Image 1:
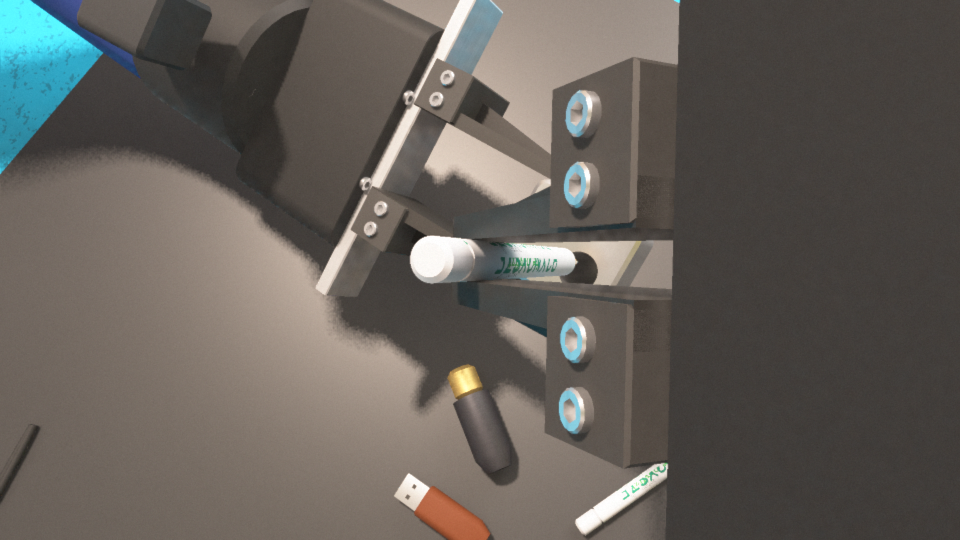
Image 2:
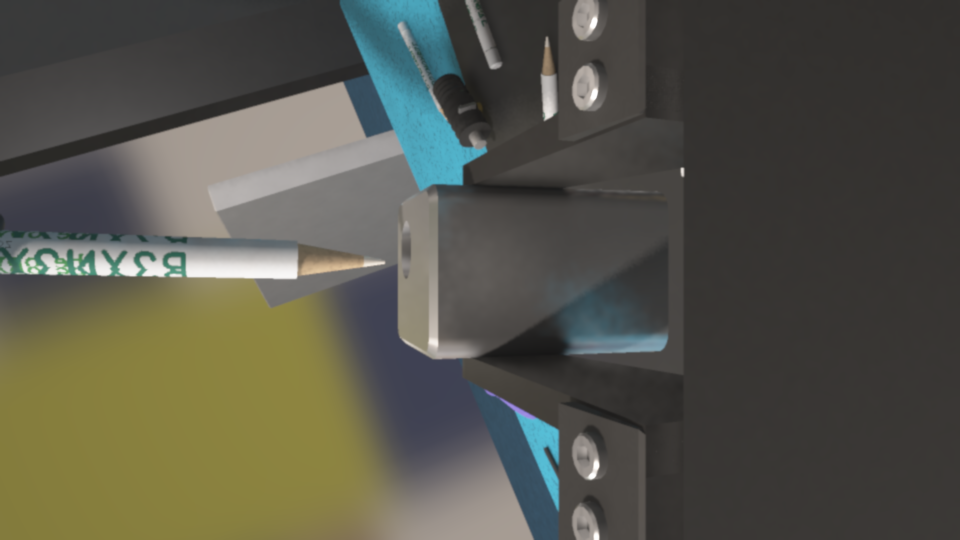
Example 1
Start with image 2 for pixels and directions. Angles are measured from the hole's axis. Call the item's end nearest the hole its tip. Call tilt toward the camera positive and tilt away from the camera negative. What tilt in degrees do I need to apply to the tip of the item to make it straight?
+2°
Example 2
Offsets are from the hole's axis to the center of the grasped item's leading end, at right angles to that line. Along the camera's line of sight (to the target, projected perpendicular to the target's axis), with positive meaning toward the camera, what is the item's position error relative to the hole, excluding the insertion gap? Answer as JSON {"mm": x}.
{"mm": 1}
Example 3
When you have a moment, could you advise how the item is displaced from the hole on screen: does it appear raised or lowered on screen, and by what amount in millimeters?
Lowered, 2 mm
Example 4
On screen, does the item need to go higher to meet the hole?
Yes
